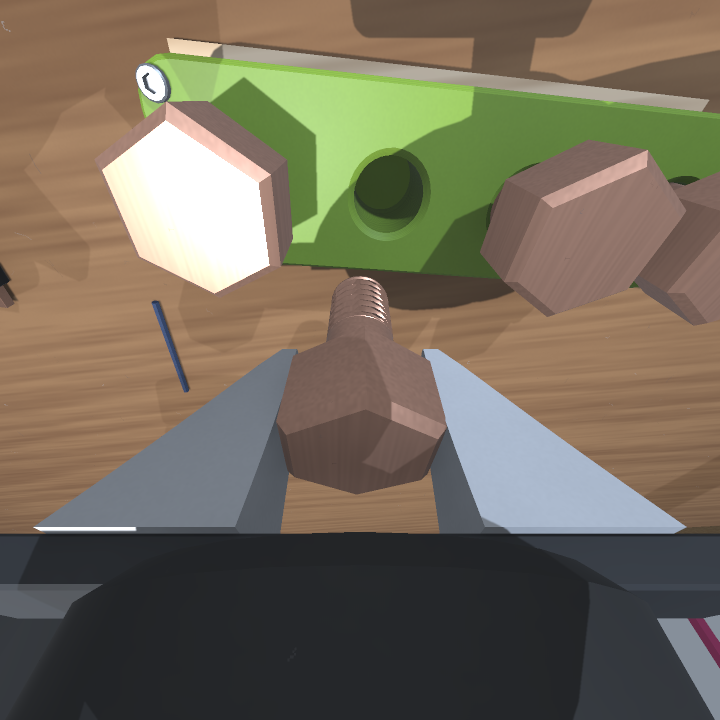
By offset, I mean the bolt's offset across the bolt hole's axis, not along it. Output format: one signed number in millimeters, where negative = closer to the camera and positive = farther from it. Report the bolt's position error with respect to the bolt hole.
30
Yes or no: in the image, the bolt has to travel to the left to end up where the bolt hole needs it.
No
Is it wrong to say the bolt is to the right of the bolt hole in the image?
Yes
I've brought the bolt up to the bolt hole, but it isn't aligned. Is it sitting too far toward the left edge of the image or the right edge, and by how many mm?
The left edge, 13 mm
